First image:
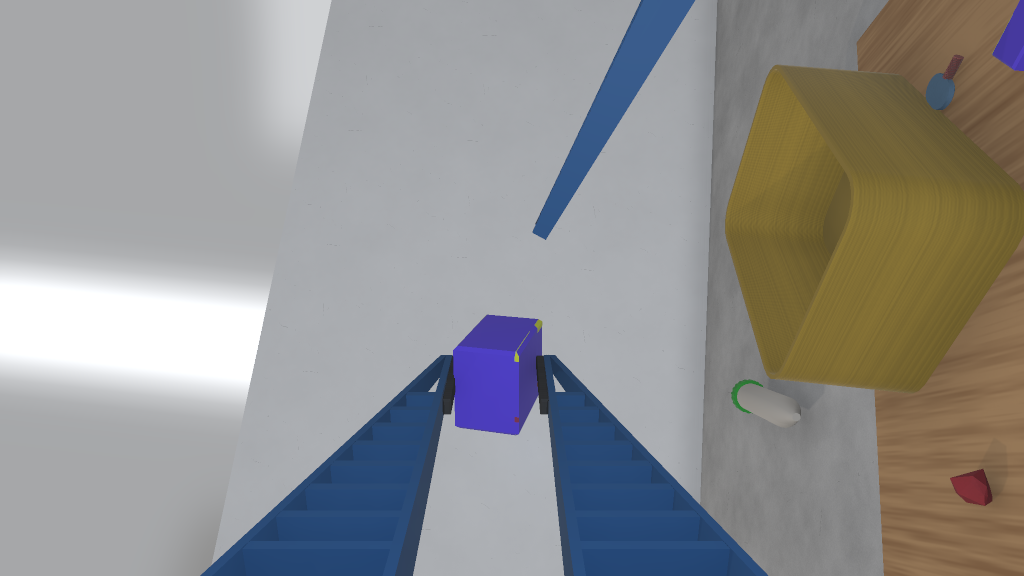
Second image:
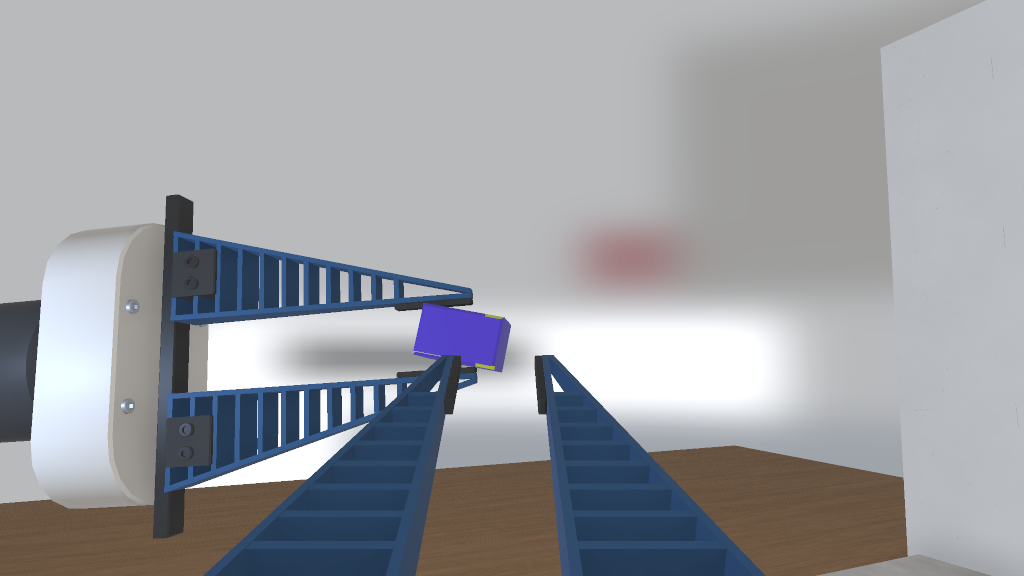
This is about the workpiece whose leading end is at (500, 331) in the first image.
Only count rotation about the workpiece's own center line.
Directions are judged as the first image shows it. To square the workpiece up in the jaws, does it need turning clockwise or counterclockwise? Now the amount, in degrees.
15 degrees counterclockwise

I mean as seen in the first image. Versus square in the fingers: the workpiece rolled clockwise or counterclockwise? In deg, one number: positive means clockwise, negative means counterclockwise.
+15

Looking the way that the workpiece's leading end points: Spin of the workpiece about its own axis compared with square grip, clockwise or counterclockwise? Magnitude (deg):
15 degrees counterclockwise
